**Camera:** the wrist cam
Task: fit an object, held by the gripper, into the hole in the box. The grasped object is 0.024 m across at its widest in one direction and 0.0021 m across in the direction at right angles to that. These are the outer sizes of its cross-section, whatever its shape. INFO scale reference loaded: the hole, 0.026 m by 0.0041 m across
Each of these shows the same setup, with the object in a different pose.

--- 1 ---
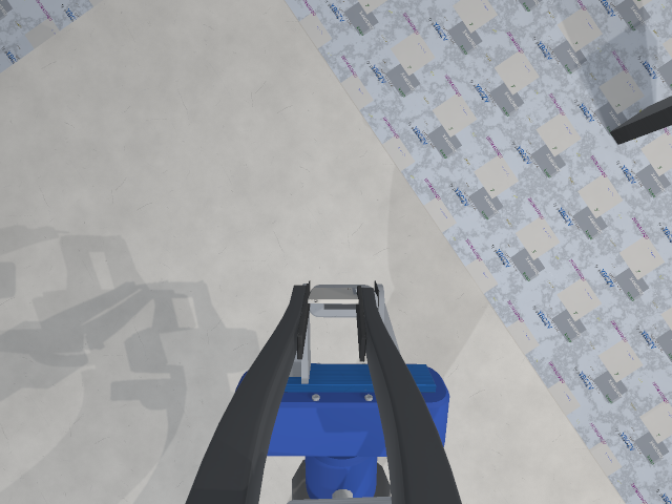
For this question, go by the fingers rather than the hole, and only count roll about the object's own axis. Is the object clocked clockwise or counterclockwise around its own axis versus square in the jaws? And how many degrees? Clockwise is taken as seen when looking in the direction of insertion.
Counterclockwise, 2°

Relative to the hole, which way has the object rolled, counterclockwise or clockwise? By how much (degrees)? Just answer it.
0°

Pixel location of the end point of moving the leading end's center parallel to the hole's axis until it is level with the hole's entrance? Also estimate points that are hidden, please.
(334, 285)

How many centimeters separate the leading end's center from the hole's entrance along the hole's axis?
Hard to tell from nearly end-on: roughly 0.00 to 1.60 cm. A side view would help.

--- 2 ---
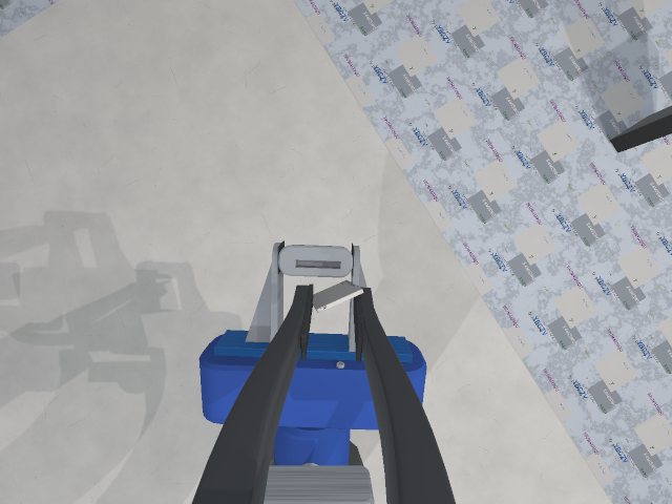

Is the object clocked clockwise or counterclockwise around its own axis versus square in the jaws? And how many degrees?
Counterclockwise, 24°

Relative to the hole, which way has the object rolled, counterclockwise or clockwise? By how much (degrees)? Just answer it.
Counterclockwise, 24°

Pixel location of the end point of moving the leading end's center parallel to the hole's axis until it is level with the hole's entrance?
(328, 288)

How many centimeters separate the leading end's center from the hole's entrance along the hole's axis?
Hard to tell from nearly end-on: roughly 0.00 to 0.60 cm. A side view would help.

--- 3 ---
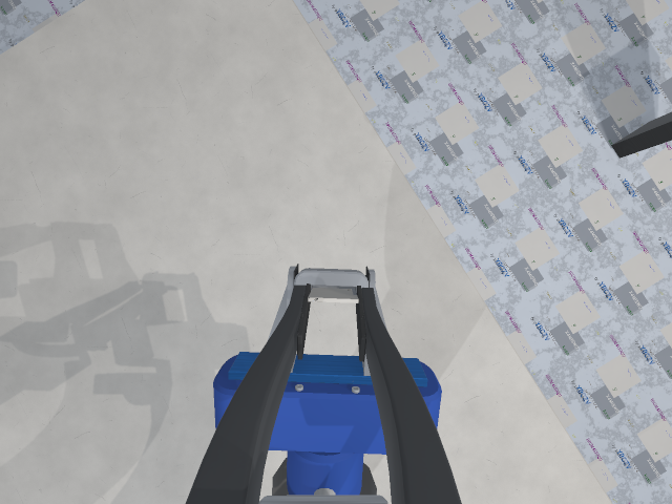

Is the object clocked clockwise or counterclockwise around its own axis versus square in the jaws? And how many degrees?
0°

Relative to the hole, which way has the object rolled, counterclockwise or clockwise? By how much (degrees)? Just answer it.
0°

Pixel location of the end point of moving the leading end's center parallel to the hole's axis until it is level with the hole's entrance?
(333, 289)

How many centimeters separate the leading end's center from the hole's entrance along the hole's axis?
Hard to tell from nearly end-on: roughly 0.00 to 0.50 cm. A side view would help.

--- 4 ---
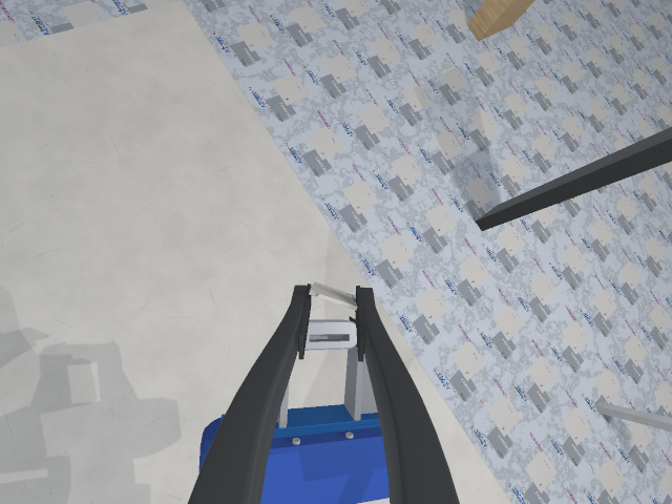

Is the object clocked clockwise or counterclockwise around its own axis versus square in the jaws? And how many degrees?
Clockwise, 17°

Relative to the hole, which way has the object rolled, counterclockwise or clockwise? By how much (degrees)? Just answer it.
Clockwise, 17°

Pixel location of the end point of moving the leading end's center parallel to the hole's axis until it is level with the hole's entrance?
(322, 291)

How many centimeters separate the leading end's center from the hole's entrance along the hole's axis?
2.43 cm

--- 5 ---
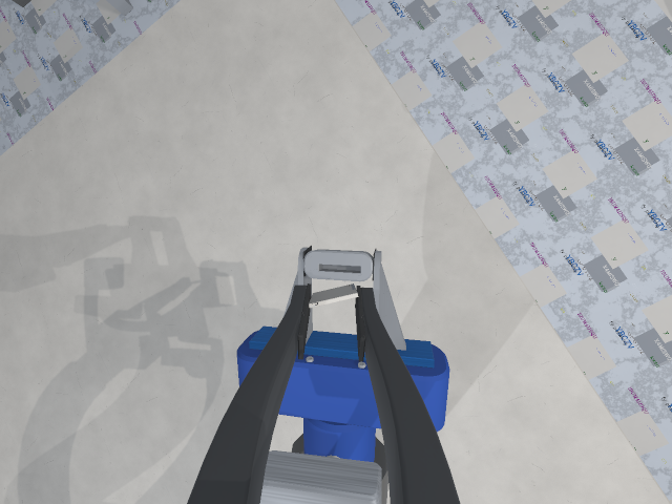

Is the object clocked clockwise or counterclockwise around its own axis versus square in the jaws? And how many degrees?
Counterclockwise, 15°

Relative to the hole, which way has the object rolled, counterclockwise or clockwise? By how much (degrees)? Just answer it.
Counterclockwise, 15°

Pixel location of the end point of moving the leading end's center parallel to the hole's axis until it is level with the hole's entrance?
(337, 286)

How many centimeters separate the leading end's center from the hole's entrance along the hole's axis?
Hard to tell from nearly end-on: roughly 0.00 to 1.70 cm. A side view would help.

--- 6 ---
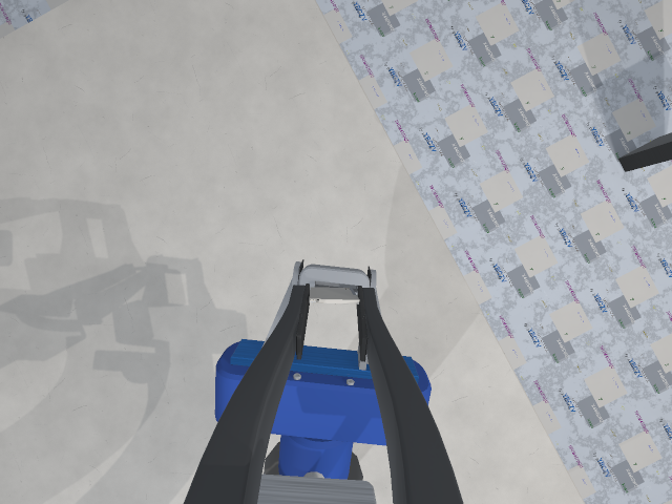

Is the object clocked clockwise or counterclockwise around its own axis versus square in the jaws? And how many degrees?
0°

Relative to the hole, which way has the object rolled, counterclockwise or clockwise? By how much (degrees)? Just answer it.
Counterclockwise, 4°

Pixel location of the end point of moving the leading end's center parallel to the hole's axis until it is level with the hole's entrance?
(331, 286)

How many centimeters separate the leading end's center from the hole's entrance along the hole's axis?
Hard to tell from nearly end-on: roughly 0.00 to 1.50 cm. A side view would help.

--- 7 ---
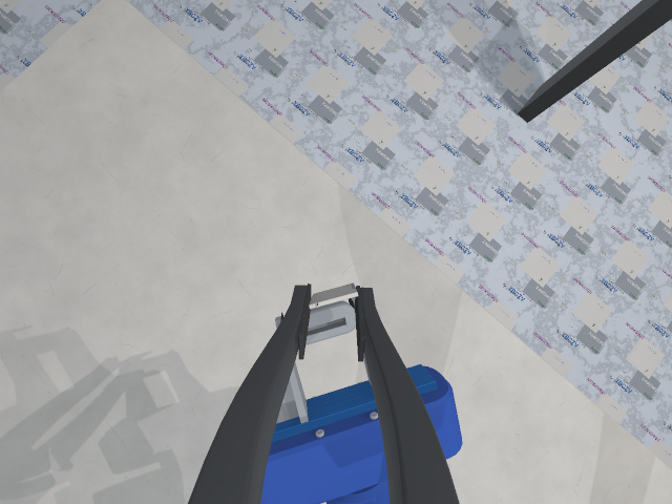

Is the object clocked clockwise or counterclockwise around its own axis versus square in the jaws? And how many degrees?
Counterclockwise, 17°

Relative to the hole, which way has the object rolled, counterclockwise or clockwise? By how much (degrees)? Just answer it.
Counterclockwise, 1°

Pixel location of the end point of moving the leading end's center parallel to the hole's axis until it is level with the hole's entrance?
(332, 289)

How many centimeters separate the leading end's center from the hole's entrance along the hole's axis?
Hard to tell from nearly end-on: roughly 0.00 to 0.90 cm. A side view would help.

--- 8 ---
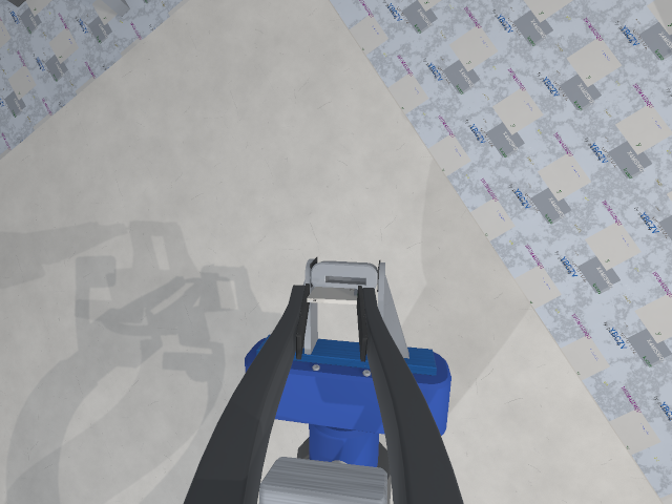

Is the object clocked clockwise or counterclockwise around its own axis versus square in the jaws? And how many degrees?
0°

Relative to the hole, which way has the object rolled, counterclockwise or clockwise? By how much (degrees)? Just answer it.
0°

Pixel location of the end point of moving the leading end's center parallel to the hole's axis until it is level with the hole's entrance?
(341, 284)

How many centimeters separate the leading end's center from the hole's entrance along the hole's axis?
Hard to tell from nearly end-on: roughly 0.30 to 2.50 cm. A side view would help.
